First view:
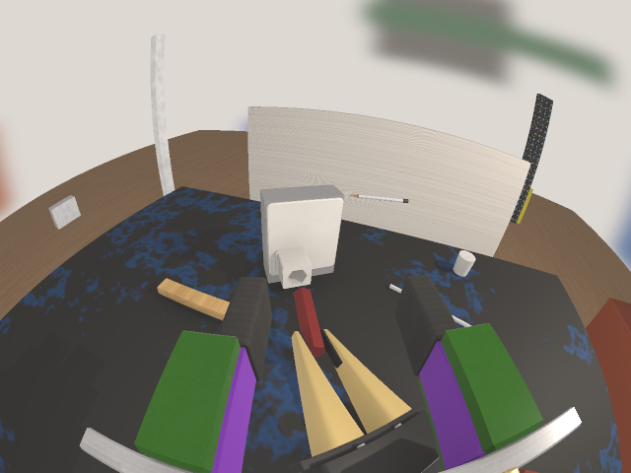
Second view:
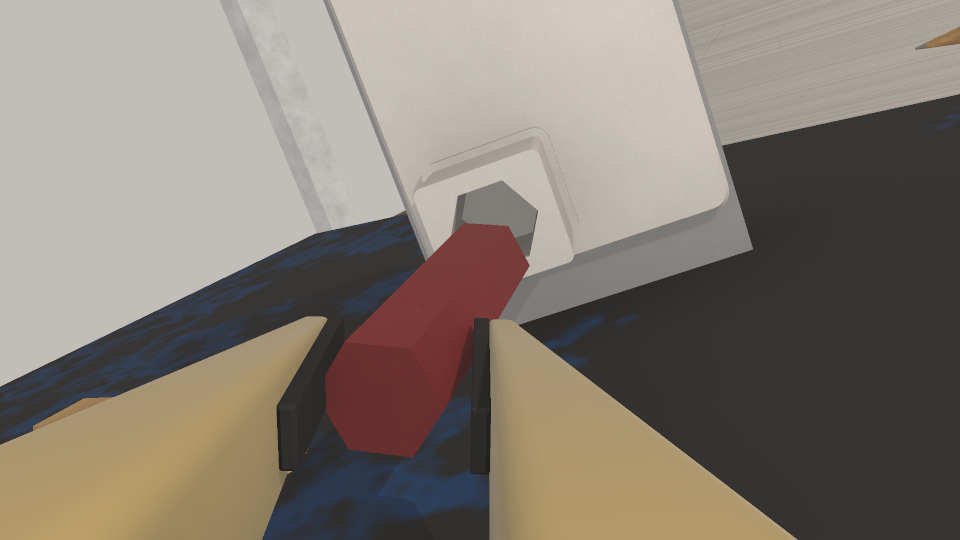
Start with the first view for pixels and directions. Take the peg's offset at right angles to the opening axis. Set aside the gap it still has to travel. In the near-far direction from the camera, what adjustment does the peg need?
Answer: Move it nearer the camera.
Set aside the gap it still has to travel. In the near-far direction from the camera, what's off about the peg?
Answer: It's too far from the camera.
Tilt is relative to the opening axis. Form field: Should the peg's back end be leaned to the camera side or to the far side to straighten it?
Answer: The back end should be leaned 3° to the far side.
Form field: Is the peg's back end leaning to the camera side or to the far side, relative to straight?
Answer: The back end leans 3° to the camera side.
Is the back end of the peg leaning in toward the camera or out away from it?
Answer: toward
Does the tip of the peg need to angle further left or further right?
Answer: Further left
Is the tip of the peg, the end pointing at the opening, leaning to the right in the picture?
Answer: Yes
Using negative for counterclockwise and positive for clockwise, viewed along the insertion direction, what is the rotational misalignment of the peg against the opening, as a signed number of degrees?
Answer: +21°
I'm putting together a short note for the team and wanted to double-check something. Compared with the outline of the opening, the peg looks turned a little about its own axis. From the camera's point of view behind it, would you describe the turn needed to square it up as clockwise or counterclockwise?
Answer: Counterclockwise
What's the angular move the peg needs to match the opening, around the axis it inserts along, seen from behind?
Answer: 21 degrees counterclockwise
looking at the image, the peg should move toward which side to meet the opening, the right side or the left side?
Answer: the right side
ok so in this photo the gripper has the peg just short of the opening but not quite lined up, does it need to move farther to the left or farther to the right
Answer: farther to the right
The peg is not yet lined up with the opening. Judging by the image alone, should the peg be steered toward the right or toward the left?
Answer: Toward the right
